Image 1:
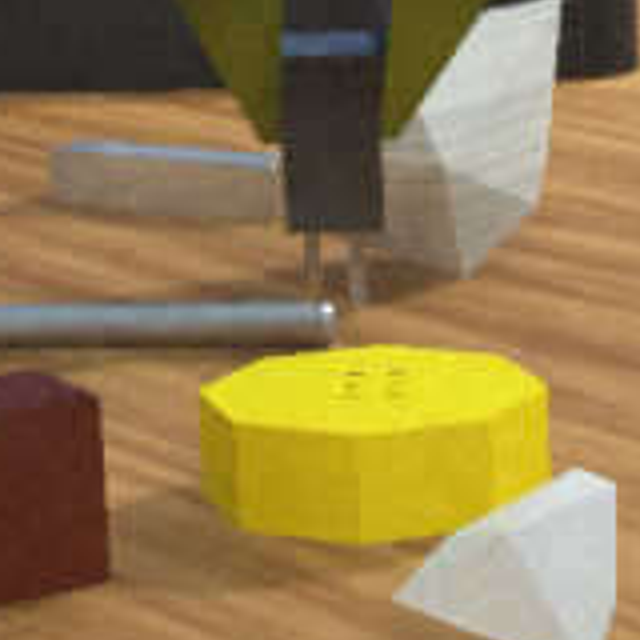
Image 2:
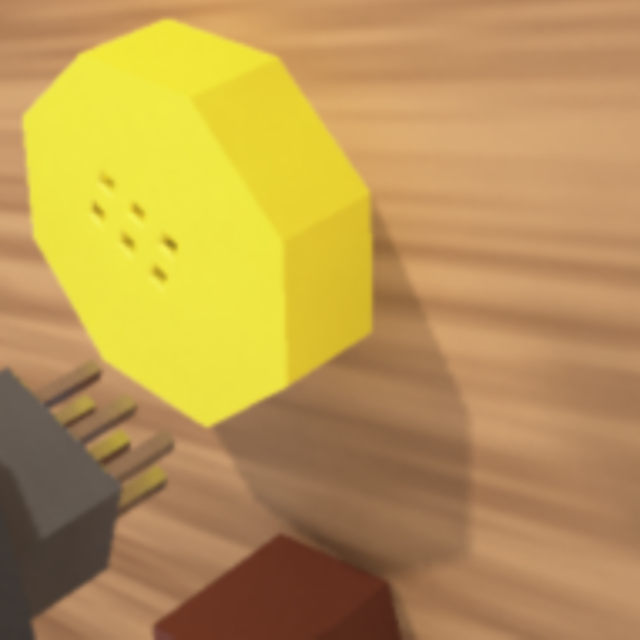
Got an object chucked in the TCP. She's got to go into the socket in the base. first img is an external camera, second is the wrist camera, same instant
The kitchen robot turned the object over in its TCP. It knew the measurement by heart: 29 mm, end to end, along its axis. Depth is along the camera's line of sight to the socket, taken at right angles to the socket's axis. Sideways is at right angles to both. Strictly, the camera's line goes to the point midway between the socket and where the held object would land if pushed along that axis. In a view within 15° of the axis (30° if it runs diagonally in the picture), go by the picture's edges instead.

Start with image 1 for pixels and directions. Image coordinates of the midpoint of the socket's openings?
[371, 384]
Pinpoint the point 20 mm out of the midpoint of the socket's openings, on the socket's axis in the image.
[366, 224]
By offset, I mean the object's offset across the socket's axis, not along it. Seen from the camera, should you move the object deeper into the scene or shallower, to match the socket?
Deeper
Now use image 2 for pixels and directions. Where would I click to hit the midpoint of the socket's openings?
[131, 228]
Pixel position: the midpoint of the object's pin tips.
[128, 422]
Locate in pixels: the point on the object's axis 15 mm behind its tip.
[9, 494]
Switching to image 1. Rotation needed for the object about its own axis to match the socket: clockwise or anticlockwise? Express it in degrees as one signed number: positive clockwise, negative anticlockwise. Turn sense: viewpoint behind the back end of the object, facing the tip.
8
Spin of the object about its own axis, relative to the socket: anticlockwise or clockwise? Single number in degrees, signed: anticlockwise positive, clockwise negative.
8
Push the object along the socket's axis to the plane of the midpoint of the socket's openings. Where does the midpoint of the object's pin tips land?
[341, 421]
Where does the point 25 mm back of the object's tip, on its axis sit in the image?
[327, 82]
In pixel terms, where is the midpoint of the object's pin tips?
[336, 293]
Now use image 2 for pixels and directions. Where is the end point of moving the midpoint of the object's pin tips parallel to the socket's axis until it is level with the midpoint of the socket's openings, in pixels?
[236, 356]
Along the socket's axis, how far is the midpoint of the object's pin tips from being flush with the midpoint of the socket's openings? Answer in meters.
0.0155 m
